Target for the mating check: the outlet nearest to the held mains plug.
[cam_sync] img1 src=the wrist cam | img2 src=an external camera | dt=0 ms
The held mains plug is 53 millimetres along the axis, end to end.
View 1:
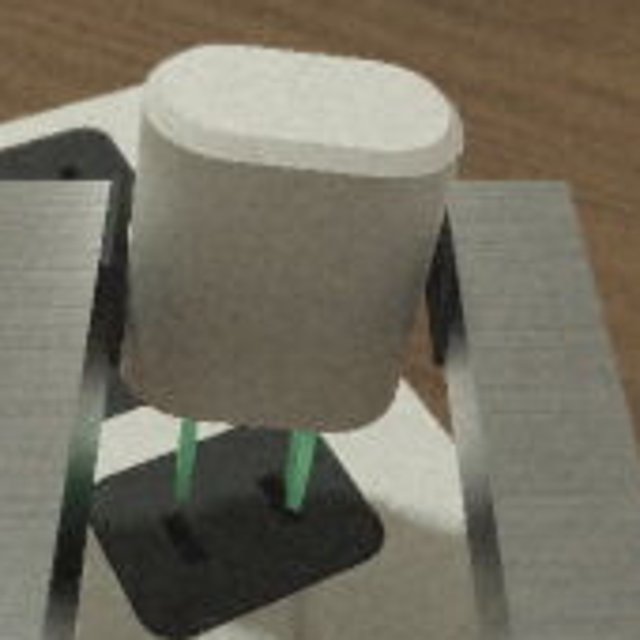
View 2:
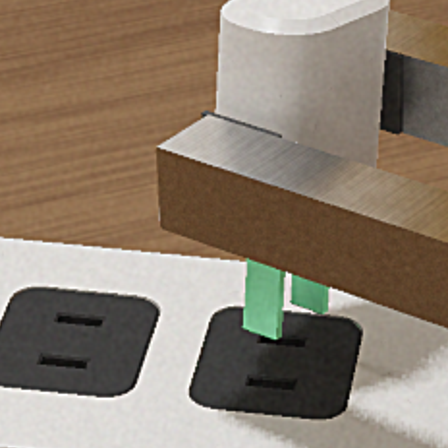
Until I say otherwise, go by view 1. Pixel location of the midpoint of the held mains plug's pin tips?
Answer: (237, 484)
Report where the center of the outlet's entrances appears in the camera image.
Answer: (233, 517)
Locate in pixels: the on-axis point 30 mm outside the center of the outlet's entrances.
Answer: (233, 340)
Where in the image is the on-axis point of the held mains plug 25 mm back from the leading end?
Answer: (266, 323)
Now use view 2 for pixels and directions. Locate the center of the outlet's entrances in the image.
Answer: (277, 361)
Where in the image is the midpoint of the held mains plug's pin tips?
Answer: (285, 321)
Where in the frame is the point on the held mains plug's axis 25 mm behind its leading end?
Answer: (295, 171)
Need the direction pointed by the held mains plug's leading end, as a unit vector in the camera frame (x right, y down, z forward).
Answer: [-0.06, 0.90, 0.43]
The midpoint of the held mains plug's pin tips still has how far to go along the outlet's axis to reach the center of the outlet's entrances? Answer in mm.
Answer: 7 mm
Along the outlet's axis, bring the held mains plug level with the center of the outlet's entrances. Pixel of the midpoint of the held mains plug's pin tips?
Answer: (284, 361)
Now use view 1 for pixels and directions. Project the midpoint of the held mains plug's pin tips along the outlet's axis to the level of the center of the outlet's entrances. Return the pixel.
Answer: (237, 524)
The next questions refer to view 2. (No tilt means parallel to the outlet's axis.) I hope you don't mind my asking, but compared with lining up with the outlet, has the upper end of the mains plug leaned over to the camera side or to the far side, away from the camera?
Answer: Far side
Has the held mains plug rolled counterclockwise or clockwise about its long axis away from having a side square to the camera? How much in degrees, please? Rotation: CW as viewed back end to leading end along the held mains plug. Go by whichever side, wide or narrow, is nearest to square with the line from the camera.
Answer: 34 degrees clockwise
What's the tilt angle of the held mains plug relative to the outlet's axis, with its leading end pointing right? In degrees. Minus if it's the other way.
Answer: -1
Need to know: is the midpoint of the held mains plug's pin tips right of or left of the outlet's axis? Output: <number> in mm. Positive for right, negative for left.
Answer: 1
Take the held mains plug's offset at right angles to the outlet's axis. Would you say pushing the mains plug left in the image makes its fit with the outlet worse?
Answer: No
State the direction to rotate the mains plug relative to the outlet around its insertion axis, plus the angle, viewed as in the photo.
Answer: counterclockwise, 28°
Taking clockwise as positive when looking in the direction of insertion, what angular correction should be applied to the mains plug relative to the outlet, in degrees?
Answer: -28°
